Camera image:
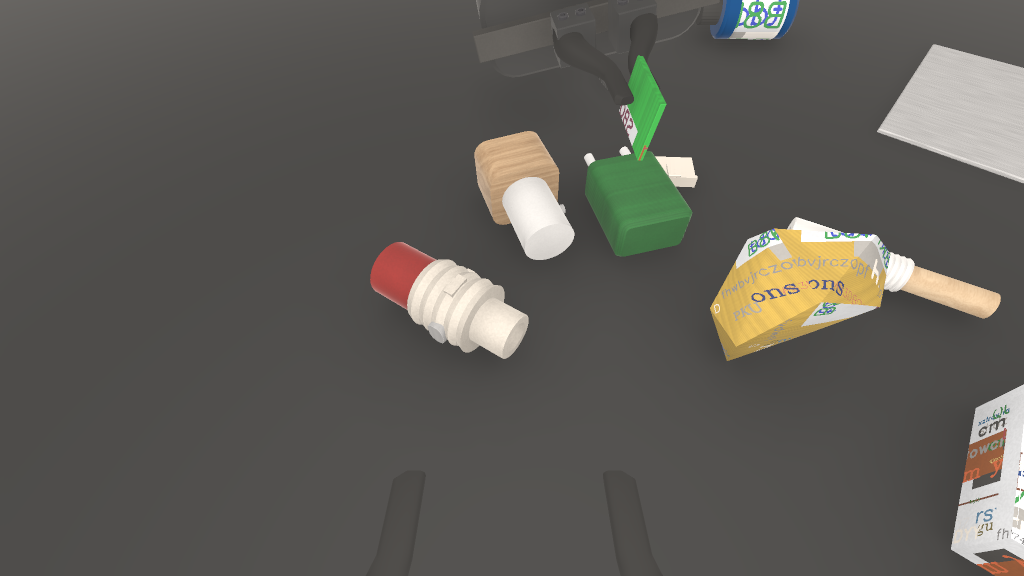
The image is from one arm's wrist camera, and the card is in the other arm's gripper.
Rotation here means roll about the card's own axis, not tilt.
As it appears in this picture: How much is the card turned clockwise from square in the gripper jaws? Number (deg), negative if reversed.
17
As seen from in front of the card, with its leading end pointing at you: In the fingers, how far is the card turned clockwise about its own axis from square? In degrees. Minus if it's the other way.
17
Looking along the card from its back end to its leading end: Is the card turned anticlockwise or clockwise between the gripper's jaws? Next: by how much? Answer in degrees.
anticlockwise, 17 degrees
